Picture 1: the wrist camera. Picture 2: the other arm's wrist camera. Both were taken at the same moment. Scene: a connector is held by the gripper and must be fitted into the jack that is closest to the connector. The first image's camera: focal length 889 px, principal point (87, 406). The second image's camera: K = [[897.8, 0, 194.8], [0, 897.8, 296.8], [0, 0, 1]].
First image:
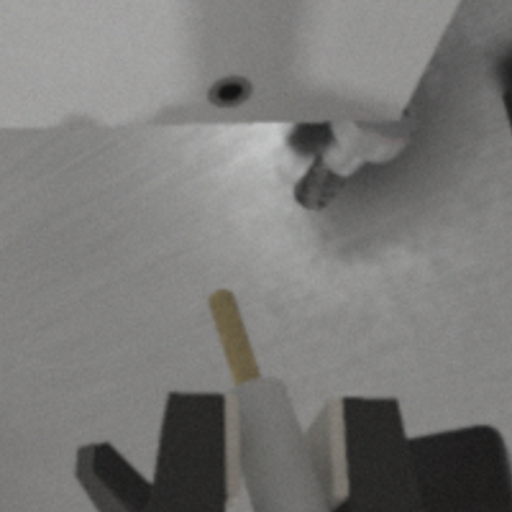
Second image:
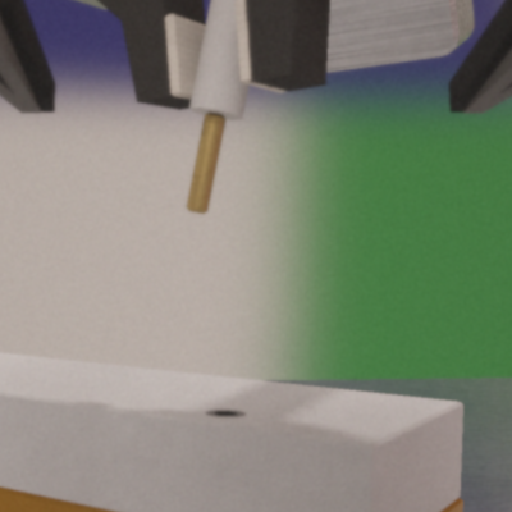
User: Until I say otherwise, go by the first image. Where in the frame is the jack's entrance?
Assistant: (230, 92)
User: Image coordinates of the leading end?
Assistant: (219, 294)
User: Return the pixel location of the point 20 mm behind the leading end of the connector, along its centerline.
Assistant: (256, 406)
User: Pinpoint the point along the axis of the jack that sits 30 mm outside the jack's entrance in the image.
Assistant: (251, 245)
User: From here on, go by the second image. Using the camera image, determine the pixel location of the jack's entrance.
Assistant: (225, 413)
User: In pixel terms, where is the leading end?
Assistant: (196, 212)
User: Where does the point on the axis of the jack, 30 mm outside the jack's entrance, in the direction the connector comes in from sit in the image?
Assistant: (228, 249)
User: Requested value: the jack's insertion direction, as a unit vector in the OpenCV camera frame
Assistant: [-0.02, 1.00, 0.06]
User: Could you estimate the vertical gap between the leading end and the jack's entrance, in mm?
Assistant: 36.5
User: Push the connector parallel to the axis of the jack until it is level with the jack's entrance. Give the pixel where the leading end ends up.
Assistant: (192, 413)
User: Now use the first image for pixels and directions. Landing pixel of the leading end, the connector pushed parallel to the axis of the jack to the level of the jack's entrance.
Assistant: (197, 106)
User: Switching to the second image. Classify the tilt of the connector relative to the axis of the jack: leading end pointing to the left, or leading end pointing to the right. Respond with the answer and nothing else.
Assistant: Left
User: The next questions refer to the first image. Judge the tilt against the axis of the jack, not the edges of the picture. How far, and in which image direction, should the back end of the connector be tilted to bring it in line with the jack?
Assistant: 10° to the left
